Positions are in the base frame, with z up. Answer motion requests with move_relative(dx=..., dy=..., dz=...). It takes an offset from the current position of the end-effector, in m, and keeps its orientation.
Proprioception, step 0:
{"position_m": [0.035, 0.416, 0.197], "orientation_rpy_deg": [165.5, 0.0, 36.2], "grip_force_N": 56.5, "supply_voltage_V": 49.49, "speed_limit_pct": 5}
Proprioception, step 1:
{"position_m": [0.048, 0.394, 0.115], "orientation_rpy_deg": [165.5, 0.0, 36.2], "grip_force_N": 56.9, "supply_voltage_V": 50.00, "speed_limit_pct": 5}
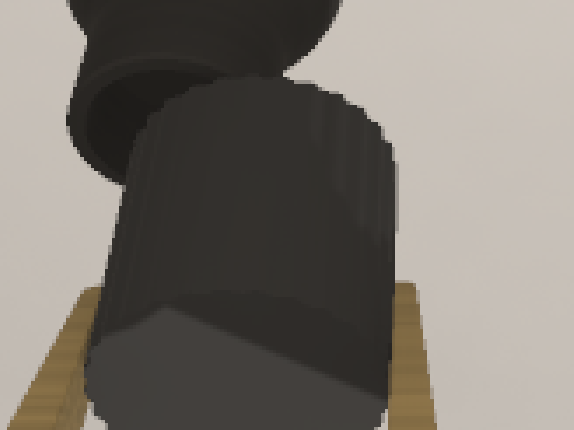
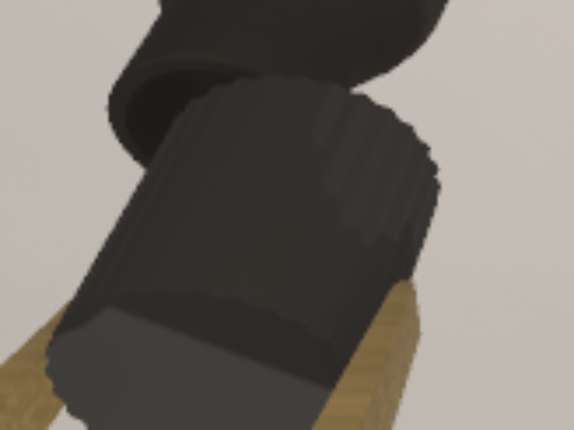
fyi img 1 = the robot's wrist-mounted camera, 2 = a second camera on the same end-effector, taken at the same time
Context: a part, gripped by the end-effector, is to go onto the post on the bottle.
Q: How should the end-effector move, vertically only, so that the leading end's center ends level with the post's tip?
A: move_relative(dx=0.000, dy=0.000, dz=-0.003)

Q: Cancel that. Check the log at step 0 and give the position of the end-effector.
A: [0.035, 0.416, 0.197]

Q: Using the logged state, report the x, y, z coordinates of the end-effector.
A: [0.048, 0.394, 0.115]
